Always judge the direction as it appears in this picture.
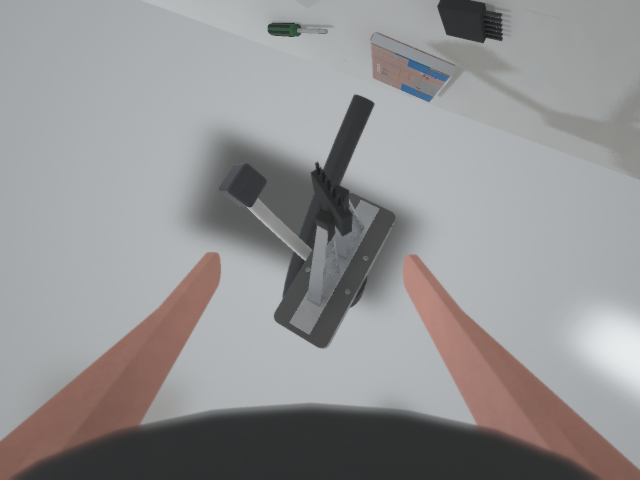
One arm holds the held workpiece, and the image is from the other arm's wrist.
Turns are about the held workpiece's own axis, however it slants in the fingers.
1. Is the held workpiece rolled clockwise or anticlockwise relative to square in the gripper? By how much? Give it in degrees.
30° clockwise
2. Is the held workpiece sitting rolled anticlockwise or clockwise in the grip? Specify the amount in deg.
30° clockwise
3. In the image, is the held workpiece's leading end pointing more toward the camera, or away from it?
toward
